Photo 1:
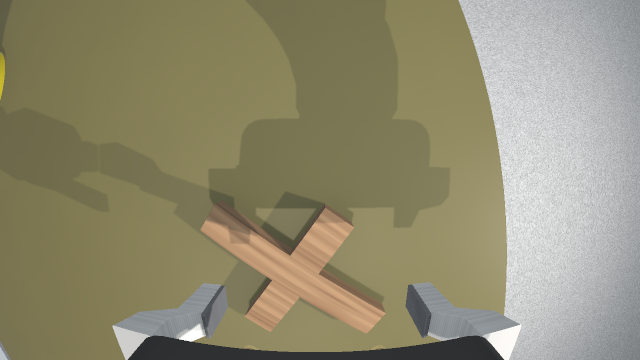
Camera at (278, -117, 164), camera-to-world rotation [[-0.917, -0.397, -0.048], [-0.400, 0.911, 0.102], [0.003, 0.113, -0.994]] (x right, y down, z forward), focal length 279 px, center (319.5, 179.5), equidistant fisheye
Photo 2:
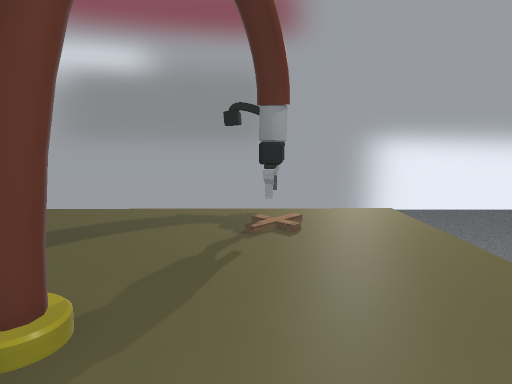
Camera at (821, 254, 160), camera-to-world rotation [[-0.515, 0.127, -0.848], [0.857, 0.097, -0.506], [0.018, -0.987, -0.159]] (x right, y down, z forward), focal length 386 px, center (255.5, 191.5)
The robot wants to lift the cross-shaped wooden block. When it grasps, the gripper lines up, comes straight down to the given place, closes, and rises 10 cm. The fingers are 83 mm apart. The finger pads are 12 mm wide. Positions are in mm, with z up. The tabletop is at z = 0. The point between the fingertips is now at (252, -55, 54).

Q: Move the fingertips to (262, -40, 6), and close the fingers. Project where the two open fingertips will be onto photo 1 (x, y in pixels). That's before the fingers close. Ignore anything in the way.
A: (228, 271) and (359, 273)

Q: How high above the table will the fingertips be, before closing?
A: 6 mm

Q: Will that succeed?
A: Yes.
